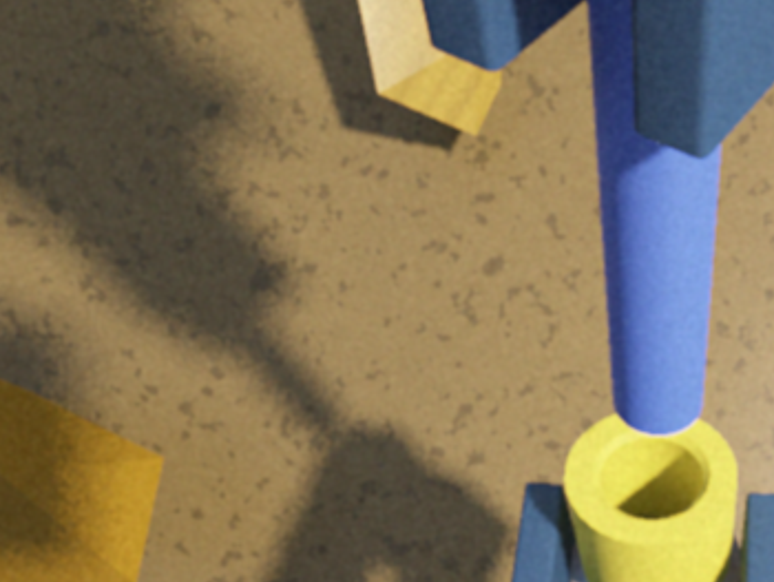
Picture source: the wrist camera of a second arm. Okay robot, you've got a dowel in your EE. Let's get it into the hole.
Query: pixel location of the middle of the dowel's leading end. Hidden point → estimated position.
(657,401)

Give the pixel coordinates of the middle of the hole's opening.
(651,473)

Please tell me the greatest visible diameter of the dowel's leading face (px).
89 px

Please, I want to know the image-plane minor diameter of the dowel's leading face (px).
68 px

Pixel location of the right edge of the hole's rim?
(703,471)

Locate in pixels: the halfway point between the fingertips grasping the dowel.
(660,16)

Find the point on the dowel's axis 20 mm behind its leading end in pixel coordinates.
(658,188)

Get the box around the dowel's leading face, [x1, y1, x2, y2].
[612, 367, 701, 436]

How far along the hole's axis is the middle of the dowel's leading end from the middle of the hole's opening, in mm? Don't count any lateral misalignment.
12 mm

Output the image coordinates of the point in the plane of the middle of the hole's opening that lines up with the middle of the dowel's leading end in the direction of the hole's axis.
(661,485)

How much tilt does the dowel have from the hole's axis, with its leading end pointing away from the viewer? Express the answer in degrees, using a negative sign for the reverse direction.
1

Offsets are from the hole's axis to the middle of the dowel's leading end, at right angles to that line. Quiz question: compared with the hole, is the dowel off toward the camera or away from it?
Toward it

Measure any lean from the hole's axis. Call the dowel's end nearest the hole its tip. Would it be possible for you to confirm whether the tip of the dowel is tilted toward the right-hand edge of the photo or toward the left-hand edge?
It is tilted toward the left-hand edge.

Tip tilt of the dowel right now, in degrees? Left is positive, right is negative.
+2°

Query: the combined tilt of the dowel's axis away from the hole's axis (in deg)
2 degrees
